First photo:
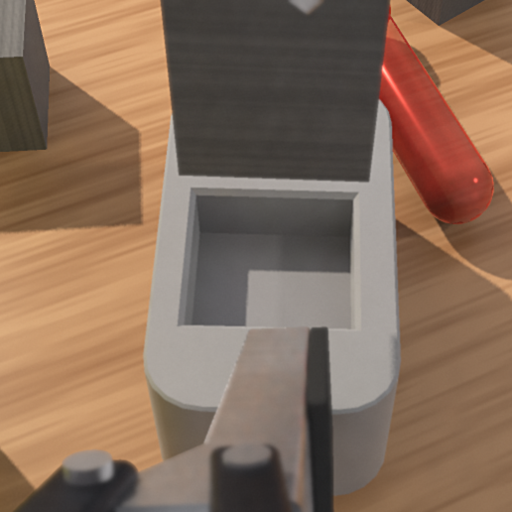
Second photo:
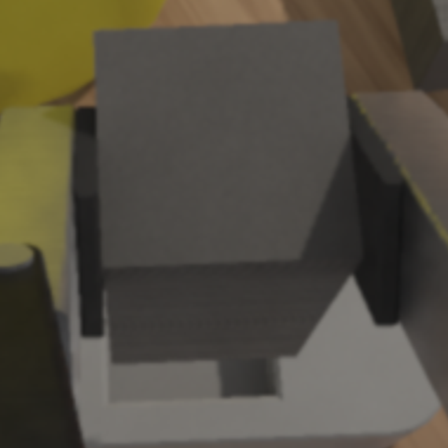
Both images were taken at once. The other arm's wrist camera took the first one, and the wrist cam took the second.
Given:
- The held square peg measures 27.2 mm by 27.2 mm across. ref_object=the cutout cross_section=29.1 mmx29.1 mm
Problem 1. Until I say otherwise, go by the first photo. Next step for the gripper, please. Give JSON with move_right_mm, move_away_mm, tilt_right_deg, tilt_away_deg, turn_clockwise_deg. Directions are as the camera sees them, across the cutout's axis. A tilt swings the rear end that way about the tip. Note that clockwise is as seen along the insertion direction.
{"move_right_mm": -0.9, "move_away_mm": 0.0, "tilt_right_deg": -1, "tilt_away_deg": 0, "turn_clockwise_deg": 0}
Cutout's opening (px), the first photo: (272, 256)
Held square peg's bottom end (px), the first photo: (277, 110)
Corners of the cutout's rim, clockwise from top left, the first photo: (195, 191), (353, 196), (355, 326), (183, 321)
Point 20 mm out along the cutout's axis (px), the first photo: (271, 179)
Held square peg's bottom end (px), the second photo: (198, 270)
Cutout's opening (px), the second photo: (187, 315)
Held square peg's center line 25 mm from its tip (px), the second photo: (206, 225)
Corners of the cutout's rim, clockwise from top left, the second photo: (102, 239), (263, 233), (276, 395), (108, 402)
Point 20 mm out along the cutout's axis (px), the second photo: (192, 288)
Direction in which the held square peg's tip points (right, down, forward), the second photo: [0.02, 0.34, 0.94]
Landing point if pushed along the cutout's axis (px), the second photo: (188, 321)
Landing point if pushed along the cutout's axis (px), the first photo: (277, 256)
